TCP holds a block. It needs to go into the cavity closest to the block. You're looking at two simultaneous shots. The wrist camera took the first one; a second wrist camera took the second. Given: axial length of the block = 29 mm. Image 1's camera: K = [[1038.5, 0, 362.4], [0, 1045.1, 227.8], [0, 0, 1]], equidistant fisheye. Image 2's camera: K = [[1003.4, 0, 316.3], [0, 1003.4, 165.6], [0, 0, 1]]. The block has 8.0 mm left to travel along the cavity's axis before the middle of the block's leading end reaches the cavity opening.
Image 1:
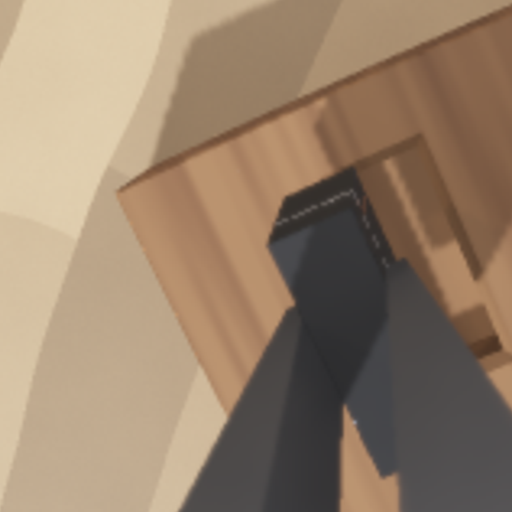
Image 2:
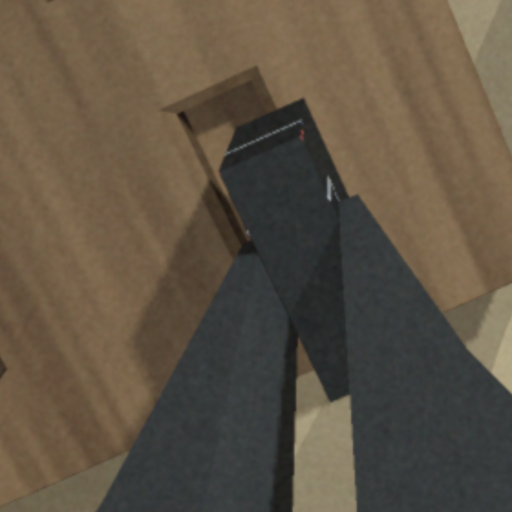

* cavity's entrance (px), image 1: [423, 270]
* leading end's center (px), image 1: [366, 283]
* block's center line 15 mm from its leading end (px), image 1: [366, 314]
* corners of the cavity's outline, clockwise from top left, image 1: [337, 183], [415, 149], [504, 353], [429, 384]
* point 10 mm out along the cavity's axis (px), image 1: [423, 288]
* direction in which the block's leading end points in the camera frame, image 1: [0.00, -0.23, 0.97]
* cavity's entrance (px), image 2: [260, 198]
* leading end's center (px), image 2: [316, 211]
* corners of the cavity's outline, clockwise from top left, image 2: [175, 116], [250, 81], [342, 277], [270, 309]
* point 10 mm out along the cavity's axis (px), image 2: [260, 215]
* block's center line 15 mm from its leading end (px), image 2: [316, 240]
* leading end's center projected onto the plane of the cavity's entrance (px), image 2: [313, 198]
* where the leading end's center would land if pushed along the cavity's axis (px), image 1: [368, 269]

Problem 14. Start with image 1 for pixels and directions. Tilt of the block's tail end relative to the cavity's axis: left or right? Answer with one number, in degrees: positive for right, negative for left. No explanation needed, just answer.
3

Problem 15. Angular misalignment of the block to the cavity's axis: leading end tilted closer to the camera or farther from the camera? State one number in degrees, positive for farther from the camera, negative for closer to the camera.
0

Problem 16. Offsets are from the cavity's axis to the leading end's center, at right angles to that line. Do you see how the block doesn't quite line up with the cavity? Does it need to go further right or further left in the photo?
It needs to go further right.

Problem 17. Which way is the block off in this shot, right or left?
It's off to the left.
